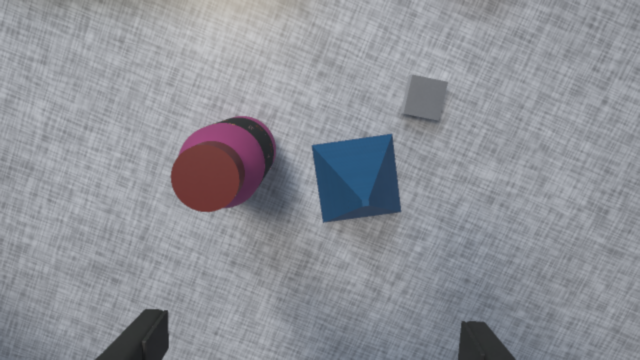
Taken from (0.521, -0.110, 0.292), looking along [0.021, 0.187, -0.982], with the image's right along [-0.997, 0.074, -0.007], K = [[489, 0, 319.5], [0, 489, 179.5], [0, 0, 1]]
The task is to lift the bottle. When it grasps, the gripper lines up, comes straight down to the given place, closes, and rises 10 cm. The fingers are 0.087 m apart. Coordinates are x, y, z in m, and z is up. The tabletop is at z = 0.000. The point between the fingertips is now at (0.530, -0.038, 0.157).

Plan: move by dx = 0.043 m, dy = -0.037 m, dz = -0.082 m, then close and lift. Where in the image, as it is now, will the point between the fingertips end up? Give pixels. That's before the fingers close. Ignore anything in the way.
(215, 175)

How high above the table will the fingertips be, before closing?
0.075 m

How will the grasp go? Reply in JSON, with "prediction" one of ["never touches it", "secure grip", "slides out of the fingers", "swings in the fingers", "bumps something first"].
{"prediction": "secure grip"}

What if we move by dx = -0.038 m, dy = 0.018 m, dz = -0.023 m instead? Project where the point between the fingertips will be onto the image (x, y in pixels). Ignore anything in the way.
(427, 341)

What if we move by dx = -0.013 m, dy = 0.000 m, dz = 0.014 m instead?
(361, 357)

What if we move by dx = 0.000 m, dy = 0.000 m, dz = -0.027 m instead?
(315, 295)

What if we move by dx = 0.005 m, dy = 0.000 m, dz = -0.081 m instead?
(307, 247)

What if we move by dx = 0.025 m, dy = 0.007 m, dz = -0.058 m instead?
(258, 284)

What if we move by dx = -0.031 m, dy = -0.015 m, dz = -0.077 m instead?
(384, 213)

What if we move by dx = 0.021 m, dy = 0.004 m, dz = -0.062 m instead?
(269, 272)
